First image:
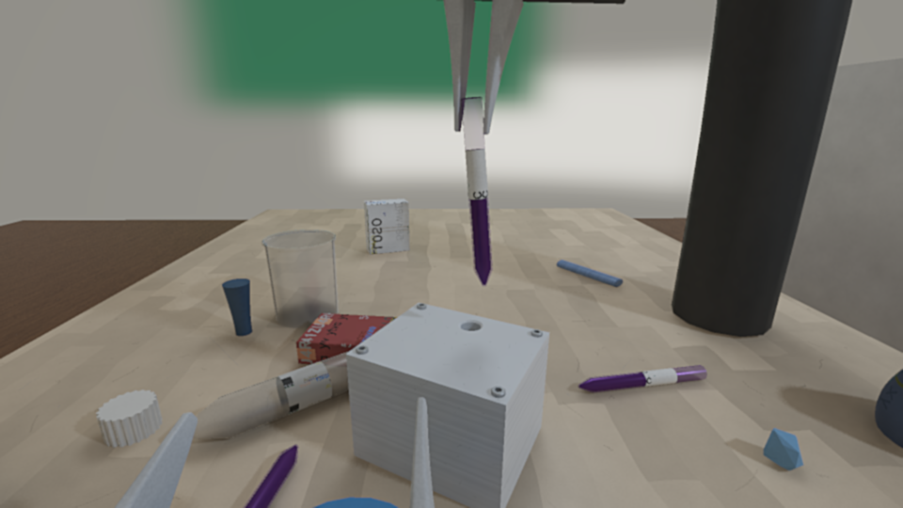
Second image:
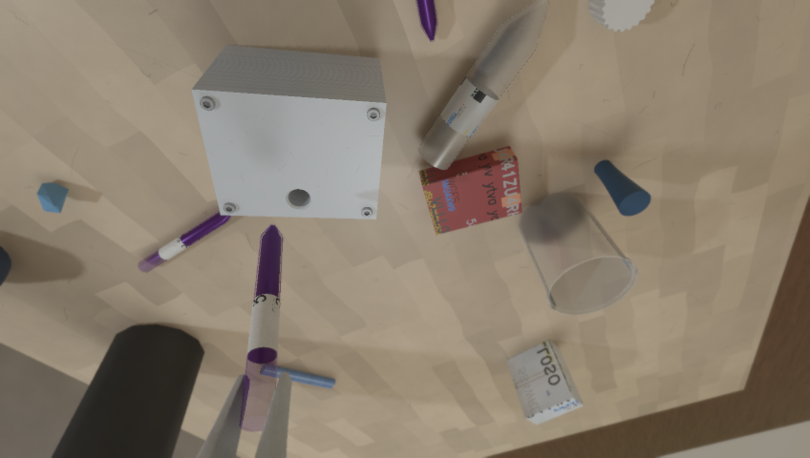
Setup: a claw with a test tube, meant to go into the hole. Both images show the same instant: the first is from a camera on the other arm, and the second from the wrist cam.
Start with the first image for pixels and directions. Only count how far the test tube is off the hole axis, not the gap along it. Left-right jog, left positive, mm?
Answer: 6.6 mm

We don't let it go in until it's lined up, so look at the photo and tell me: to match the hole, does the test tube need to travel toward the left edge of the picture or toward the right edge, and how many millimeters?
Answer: Toward the left edge, 6.6 mm

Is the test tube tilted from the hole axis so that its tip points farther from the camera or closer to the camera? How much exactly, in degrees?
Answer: Closer, 1.4°

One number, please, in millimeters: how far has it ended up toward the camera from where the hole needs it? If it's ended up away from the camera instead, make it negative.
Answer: +7.4 mm

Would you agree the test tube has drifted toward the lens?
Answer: Yes

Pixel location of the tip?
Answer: (484, 285)

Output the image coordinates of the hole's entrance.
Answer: (470, 325)

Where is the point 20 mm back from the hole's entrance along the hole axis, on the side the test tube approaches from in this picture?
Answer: (471, 291)

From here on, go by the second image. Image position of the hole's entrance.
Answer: (299, 199)

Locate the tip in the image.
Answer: (272, 225)

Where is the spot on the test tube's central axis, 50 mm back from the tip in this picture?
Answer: (266, 311)

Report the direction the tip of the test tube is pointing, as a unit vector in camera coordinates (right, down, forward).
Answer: [-0.20, -0.64, 0.74]

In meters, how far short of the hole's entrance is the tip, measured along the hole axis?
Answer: 0.0269 m

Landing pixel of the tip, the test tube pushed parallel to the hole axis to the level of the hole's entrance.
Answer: (280, 192)

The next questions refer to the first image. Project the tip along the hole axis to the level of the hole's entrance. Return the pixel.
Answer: (482, 332)

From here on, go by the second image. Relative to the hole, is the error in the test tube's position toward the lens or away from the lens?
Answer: Toward the lens

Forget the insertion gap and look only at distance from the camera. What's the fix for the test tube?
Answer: Move it away from the camera.
